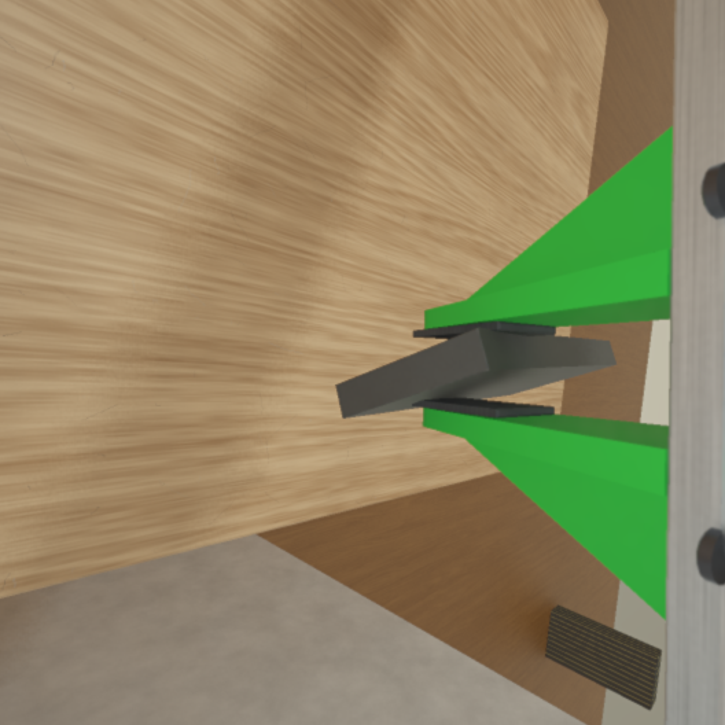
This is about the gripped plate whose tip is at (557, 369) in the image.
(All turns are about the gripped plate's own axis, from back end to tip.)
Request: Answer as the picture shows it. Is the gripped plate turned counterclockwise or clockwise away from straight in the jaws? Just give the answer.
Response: Counterclockwise
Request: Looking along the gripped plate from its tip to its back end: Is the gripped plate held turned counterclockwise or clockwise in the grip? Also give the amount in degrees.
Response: 17° clockwise
